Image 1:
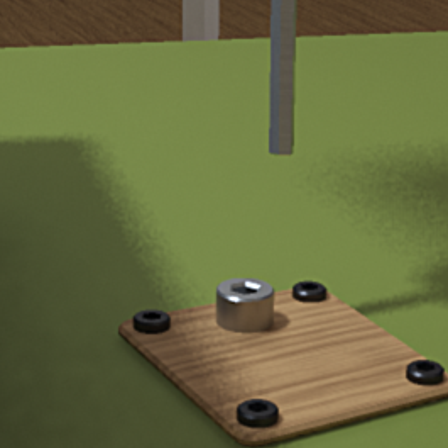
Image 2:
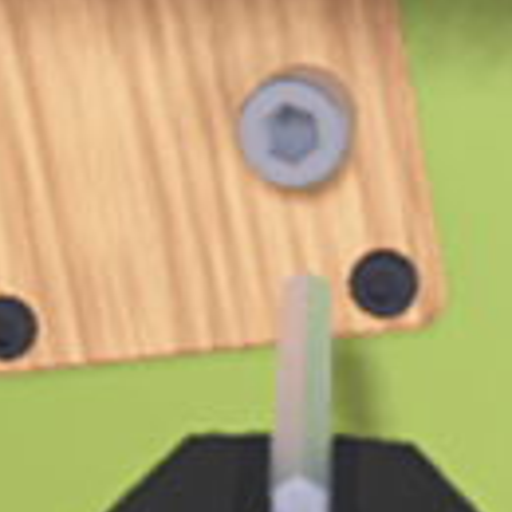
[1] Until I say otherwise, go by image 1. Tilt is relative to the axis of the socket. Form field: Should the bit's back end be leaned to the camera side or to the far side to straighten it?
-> The back end should be leaned 10.7° to the camera side.
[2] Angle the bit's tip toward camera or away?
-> away
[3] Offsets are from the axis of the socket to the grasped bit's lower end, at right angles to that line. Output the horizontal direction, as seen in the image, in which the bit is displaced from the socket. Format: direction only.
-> right
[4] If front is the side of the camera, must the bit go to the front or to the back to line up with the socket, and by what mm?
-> To the front, 8 mm.
